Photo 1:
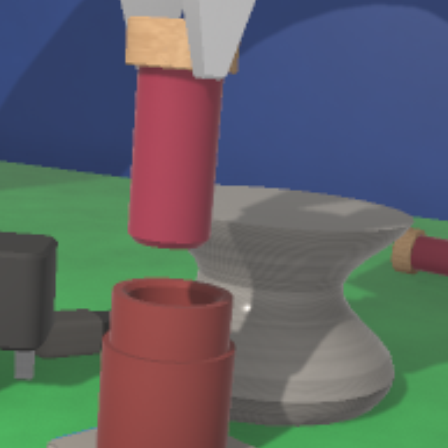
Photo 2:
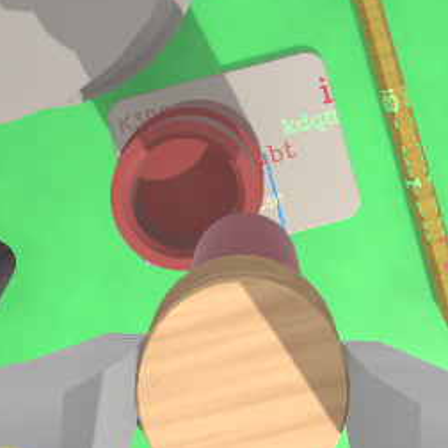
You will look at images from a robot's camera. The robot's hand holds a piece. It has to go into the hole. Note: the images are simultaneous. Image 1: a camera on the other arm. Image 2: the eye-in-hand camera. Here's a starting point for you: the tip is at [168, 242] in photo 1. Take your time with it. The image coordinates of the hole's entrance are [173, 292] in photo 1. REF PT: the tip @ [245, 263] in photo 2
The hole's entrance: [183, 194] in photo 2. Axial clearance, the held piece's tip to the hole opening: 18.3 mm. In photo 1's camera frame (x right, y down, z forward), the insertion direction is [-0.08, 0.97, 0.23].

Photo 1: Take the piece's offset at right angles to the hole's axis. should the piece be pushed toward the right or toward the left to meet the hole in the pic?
toward the right
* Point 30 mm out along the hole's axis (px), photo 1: [180, 189]
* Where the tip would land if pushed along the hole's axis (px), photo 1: [163, 307]
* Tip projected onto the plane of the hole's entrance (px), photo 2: [246, 240]
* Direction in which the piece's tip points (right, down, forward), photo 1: [-0.08, 0.97, 0.23]
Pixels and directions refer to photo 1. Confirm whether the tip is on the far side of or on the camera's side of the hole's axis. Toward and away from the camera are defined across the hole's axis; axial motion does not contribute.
Camera's side
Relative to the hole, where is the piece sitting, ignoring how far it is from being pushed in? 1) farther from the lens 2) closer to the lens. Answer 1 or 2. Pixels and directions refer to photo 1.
2
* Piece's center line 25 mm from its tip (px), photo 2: [244, 304]
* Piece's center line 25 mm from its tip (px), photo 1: [175, 148]
